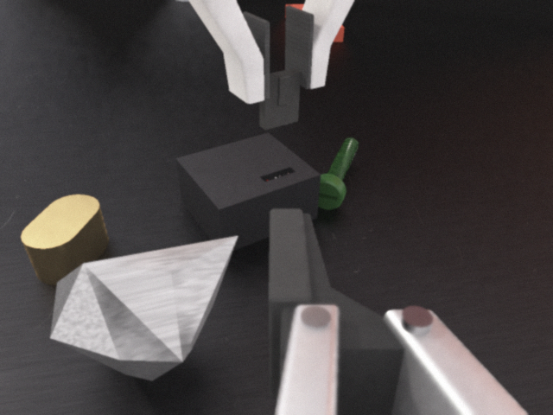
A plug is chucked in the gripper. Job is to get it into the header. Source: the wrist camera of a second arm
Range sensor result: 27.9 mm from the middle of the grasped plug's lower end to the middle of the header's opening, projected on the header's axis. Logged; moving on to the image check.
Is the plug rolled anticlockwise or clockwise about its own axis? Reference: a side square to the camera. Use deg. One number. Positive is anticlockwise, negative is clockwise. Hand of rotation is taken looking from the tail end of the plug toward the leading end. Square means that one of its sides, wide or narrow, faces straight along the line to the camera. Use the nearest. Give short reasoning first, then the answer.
Across its leading end, its midline runs from (262, 128) to (295, 119)
Square to the camera, that would run from (259, 123) to (298, 124)
So it's rolled about 33° anticlockwise
So: 33
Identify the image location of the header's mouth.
(277, 174)
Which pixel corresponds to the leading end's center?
(279, 123)
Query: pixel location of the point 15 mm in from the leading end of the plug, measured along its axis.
(279, 93)
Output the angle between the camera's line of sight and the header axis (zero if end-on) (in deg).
57
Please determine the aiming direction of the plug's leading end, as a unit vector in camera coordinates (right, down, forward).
[-0.01, 0.79, 0.61]
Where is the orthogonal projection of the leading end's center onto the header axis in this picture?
(279, 123)
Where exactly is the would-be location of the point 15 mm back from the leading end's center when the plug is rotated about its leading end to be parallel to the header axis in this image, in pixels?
(279, 93)
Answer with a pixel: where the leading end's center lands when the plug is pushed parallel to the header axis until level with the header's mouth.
(277, 174)
